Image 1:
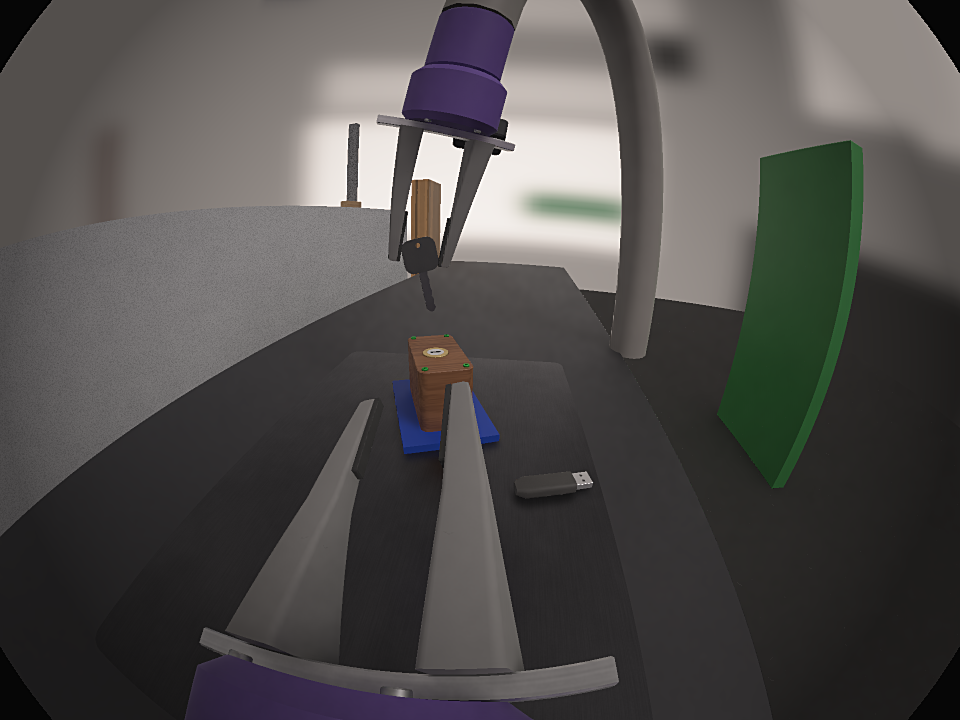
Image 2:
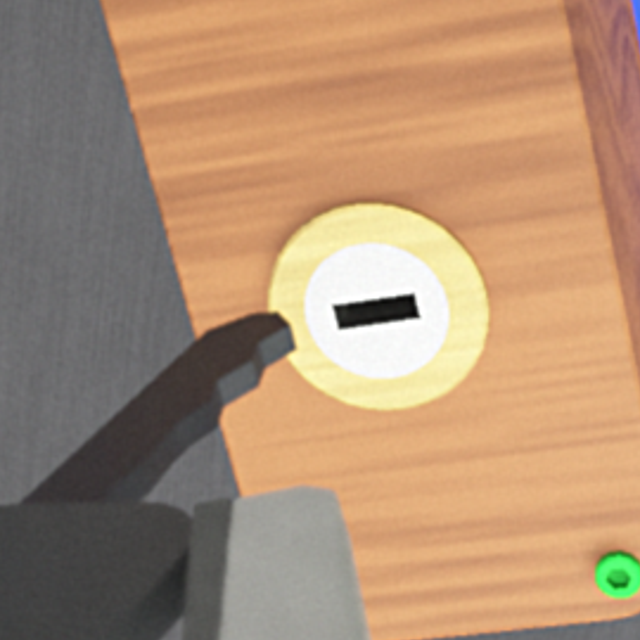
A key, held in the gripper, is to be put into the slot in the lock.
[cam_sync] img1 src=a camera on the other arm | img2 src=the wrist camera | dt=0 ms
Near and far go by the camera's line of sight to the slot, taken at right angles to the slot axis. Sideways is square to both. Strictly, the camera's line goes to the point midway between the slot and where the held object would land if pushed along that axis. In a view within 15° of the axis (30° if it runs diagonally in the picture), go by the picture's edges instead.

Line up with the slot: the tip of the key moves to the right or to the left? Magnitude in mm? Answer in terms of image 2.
Right, 7.8 mm
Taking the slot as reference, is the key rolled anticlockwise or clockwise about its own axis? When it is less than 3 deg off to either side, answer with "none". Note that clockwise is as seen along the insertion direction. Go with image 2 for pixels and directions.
none
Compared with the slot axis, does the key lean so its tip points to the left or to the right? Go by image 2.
Right
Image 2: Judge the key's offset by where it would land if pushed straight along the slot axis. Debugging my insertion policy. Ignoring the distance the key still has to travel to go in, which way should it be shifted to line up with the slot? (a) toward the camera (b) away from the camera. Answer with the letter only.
b
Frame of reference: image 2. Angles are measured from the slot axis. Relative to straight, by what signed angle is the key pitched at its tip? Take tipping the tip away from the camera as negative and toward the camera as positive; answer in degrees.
+7°
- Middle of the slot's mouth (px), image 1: (435, 351)
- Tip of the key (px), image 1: (432, 311)
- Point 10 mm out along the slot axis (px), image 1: (435, 340)
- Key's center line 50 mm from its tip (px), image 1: (418, 250)
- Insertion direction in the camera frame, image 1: [-0.03, 0.93, 0.37]
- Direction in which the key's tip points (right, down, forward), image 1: [0.17, 0.90, 0.41]
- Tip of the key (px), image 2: (268, 324)
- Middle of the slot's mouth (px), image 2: (376, 311)
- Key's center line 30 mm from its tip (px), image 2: (83, 503)
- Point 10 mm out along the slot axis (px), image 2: (356, 355)
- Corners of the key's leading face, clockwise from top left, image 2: (252, 312), (278, 310), (284, 335), (259, 337)
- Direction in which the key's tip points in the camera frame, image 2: [0.37, -0.42, 0.83]
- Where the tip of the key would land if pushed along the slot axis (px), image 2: (343, 190)
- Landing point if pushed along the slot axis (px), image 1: (432, 346)
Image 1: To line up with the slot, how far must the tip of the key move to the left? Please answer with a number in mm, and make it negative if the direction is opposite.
-2.2
